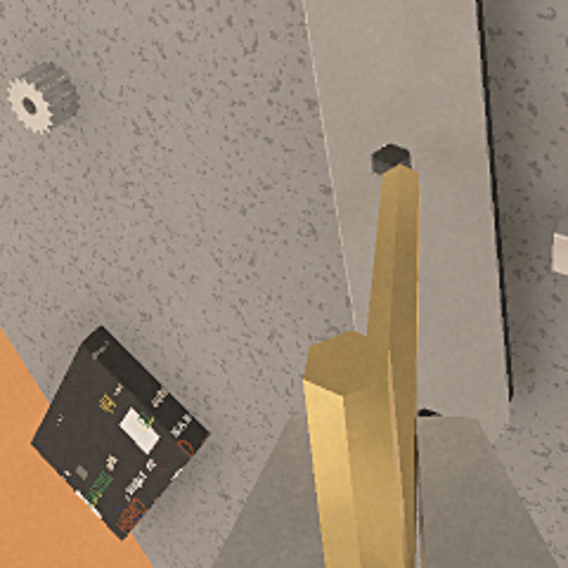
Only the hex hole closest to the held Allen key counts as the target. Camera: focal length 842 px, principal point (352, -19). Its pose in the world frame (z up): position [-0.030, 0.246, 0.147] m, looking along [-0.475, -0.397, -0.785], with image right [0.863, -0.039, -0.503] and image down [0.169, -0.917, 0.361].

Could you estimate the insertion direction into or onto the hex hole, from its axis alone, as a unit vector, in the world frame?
[-0.49, -0.05, -0.87]

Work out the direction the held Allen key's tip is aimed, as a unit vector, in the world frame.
[-0.43, -0.15, -0.89]

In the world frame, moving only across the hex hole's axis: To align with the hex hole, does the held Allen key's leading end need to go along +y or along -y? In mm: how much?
-y, 3 mm

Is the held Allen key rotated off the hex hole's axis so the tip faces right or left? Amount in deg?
right, 3°

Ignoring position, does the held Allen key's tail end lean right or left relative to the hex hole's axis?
left

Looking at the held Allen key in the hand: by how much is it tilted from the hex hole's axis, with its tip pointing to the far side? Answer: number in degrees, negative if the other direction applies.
+6

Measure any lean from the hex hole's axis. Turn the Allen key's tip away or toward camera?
toward

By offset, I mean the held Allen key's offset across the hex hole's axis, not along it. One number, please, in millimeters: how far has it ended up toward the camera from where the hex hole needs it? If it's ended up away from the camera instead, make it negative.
+3 mm

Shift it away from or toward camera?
Away

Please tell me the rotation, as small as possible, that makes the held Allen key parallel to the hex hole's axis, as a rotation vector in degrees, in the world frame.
[5, 3, -3]
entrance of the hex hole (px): (392, 162)
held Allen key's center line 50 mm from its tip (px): (390, 378)
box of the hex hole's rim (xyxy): [372, 145, 411, 180]
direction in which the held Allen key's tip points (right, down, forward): [0.08, -0.26, 0.96]
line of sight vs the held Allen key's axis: 28°
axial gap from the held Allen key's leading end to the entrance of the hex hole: 11 mm
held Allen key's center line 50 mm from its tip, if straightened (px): (415, 409)
